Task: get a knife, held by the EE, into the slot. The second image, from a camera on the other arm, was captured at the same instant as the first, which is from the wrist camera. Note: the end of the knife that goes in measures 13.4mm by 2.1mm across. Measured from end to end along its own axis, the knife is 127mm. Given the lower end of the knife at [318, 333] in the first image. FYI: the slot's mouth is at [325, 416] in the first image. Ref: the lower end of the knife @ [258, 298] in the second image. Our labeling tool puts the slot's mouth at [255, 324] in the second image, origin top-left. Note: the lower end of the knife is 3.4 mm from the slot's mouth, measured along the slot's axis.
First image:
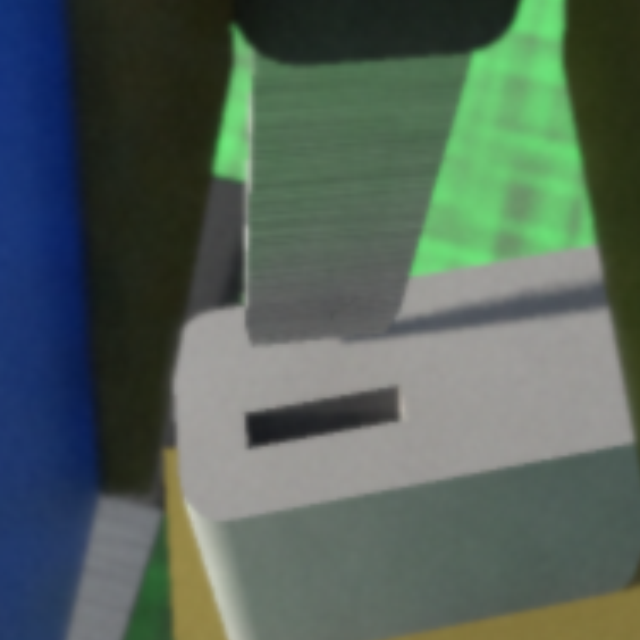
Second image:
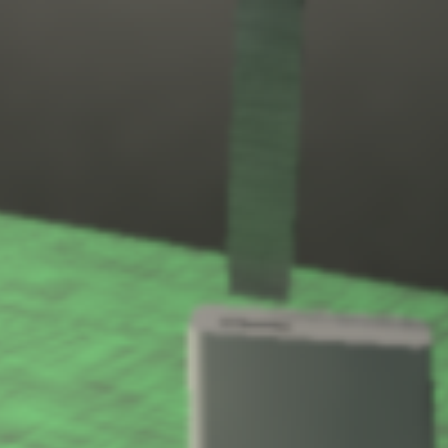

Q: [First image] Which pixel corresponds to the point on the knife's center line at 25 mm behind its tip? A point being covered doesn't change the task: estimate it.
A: [332, 236]

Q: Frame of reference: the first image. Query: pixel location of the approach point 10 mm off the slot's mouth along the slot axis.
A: [321, 373]

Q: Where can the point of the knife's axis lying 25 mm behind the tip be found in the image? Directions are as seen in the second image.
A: [263, 175]

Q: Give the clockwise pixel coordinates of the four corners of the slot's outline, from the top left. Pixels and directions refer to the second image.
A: [220, 319], [292, 324], [291, 329], [219, 324]

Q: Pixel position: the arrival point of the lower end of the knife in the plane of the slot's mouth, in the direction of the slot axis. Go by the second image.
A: [258, 315]

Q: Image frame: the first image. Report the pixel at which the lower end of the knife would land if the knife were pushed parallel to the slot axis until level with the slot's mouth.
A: [319, 348]

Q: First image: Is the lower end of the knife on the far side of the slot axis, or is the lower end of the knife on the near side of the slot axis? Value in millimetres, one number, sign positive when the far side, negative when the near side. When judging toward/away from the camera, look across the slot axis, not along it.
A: 6

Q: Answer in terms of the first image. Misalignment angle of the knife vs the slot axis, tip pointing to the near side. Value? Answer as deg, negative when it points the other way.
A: -6

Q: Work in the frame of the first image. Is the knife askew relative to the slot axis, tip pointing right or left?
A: Left

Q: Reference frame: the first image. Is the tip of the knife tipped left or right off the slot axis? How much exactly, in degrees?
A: 4 deg left

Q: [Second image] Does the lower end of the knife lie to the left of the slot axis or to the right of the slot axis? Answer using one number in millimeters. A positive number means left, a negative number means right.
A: -1

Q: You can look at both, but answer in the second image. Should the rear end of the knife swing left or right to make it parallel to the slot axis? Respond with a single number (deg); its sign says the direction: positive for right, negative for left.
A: -4

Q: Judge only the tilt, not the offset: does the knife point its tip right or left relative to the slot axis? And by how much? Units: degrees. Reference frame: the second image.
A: 4 deg left
